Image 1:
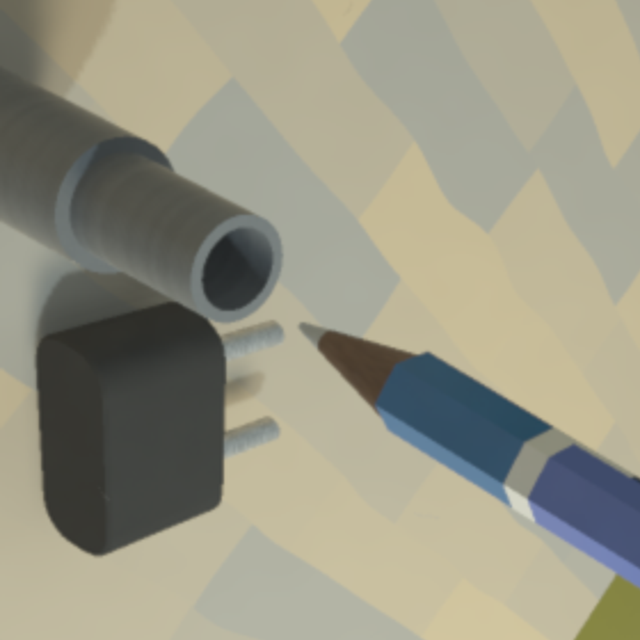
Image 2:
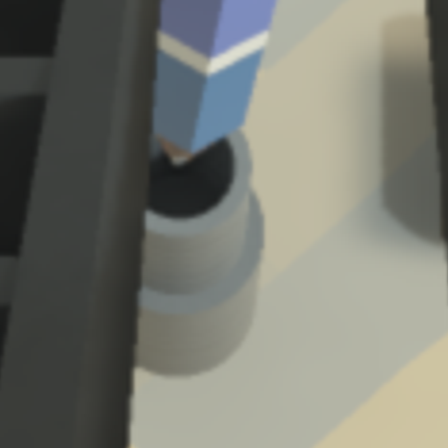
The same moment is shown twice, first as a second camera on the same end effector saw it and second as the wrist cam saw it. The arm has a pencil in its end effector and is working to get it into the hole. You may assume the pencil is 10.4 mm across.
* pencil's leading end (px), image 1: (301, 326)
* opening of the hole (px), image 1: (238, 269)
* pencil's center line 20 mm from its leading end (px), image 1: (428, 403)
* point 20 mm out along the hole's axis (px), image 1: (358, 333)
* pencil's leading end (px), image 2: (178, 157)
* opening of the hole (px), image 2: (179, 165)
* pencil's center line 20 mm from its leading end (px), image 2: (193, 81)
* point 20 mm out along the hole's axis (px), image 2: (180, 94)
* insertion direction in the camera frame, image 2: [0.02, 0.45, 0.89]
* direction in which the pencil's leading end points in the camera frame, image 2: [-0.04, 0.45, 0.89]
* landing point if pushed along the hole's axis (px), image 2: (177, 208)
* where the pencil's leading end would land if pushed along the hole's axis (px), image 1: (209, 276)

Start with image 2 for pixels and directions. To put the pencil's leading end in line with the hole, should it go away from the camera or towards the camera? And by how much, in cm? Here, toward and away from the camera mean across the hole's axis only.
0.43 cm away

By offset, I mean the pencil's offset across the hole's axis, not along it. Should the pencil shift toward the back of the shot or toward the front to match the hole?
Toward the back

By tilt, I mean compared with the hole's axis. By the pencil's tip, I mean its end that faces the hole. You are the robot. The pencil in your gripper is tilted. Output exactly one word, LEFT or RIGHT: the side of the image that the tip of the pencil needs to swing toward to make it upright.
RIGHT

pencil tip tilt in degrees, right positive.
-3

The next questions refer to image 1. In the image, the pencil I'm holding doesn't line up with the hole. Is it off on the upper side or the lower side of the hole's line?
lower

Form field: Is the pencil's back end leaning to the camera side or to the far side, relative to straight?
The back end leans 2° to the far side.

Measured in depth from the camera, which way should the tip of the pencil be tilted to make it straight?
Away from the camera
